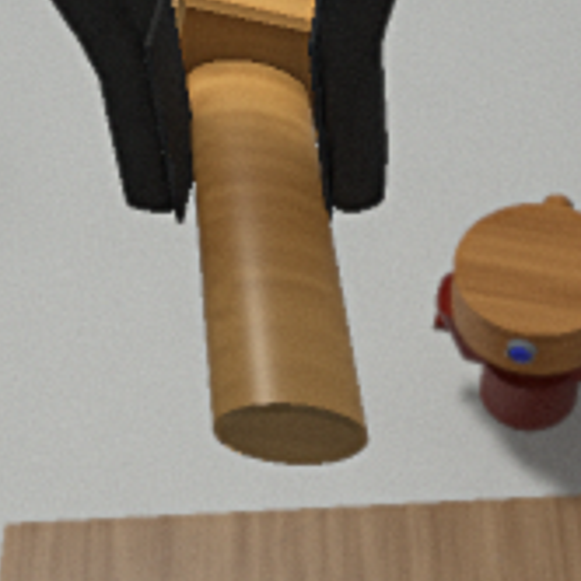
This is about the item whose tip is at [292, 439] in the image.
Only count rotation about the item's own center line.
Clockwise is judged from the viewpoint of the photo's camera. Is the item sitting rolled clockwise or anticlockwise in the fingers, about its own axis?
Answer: Clockwise

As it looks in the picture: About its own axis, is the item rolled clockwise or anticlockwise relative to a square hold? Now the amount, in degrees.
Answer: Clockwise, 21 degrees

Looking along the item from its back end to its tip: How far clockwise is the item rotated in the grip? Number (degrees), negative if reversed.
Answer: -21

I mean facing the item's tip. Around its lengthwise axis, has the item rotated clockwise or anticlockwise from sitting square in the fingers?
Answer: Clockwise
